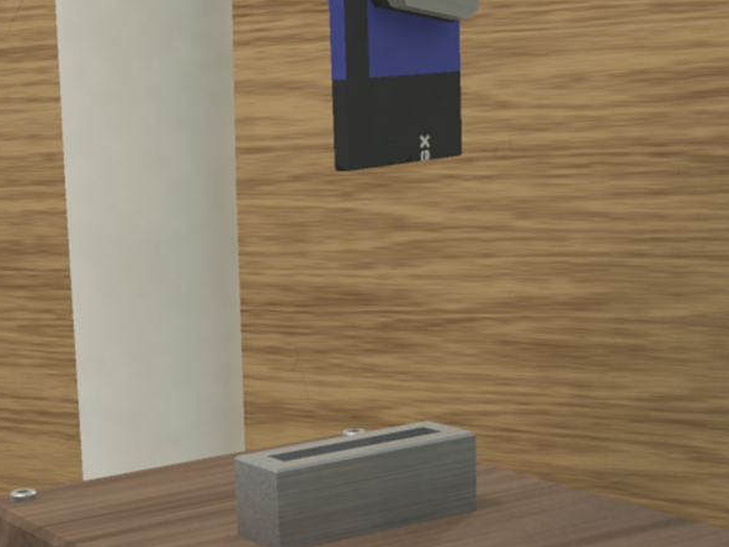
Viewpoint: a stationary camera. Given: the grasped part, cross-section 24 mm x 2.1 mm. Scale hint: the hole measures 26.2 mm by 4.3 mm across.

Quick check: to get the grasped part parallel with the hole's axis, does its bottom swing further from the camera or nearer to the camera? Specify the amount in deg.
0°
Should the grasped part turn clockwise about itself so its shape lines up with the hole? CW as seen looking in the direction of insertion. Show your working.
Across its bottom, its midline runs from (393, 163) to (408, 163)
Matched to the hole, that would run from (395, 163) to (406, 163)
So it's rolled about 19° anticlockwise
Answer: Yes
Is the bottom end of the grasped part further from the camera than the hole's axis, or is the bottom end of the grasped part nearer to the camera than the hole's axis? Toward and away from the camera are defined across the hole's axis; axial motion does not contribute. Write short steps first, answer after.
Bottom at (400, 163), hole at (356, 443)
Gap along the axis ≈ 38.6 mm
Pushed straight in, it lands at (409, 471)
Its miss has a component of 29.8 px nearer to the camera
Scale that way ≈ 1.77 px/mm
Offset = 29.8 / 1.77 = 16.8 mm
Answer: Nearer
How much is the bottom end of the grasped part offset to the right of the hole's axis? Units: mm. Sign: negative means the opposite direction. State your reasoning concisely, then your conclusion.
Bottom at (400, 163), hole at (356, 443)
Gap along the axis ≈ 38.6 mm
Pushed straight in, it lands at (409, 471)
Its miss has a component of 52.0 px to the right
Scale that way ≈ 7.65 px/mm
Offset = 52.0 / 7.65 = 6.8 mm
Answer: +6.8
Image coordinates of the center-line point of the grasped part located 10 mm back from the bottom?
(398, 79)
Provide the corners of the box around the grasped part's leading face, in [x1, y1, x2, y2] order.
[334, 155, 462, 171]
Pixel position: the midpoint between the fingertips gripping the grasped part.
(402, 15)
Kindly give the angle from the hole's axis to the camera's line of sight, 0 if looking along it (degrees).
77
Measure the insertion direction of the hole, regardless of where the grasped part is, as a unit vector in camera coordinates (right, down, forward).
[0.06, 0.97, 0.22]
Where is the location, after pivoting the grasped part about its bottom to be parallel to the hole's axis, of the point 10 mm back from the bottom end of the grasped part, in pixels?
(398, 79)
